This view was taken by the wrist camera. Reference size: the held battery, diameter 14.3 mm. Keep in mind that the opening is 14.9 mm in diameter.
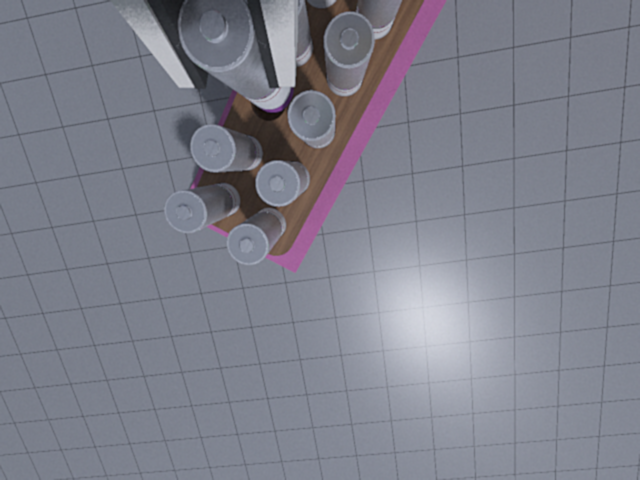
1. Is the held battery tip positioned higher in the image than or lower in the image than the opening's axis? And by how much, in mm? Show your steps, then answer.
Tip at x=272, y=89, opening at x=268, y=101
Gap along the axis ≈ 22.0 mm
Pushed straight in, it lands at x=283, y=102
Its miss has a component of 1.0 px down in the image
Scale that way ≈ 2.64 px/mm
Offset = 1.0 / 2.64 = 0.4 mm
Answer: 0.4 mm lower
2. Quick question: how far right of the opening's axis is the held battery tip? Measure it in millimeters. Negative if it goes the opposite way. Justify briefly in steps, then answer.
Tip at x=272, y=89, opening at x=268, y=101
Gap along the axis ≈ 22.0 mm
Pushed straight in, it lands at x=283, y=102
Its miss has a component of 14.5 px right
Scale that way ≈ 2.43 px/mm
Offset = 14.5 / 2.43 = 6.0 mm
Answer: 6.0
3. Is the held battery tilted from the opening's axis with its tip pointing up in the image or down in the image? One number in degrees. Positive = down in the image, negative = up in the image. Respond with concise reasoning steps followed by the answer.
Tip at x=272, y=89
50 mm back along its center line: x=215, y=28
If it were straight, that would be at x=219, y=24
The difference has a component of 3.3 px down in the image
At about 6.27 px/mm, that's 3.3 / 6.27 = 0.5 mm
Its rear end leans asin(0.5 / 50) = 1° that way, so its tip points up in the image
Answer: -1
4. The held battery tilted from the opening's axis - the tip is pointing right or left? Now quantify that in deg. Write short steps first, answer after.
Tip at x=272, y=89
50 mm back along its center line: x=215, y=28
If it were straight, that would be at x=219, y=24
The difference has a component of 4.5 px left
At about 5.42 px/mm, that's 4.5 / 5.42 = 0.8 mm
Its rear end leans asin(0.8 / 50) = 1° that way, so its tip points right
Answer: 1 degree right
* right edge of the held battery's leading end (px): x=293, y=89
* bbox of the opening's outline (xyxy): [250, 81, 286, 120]
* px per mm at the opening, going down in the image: 2.6
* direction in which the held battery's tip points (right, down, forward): [0.06, -0.25, 0.97]
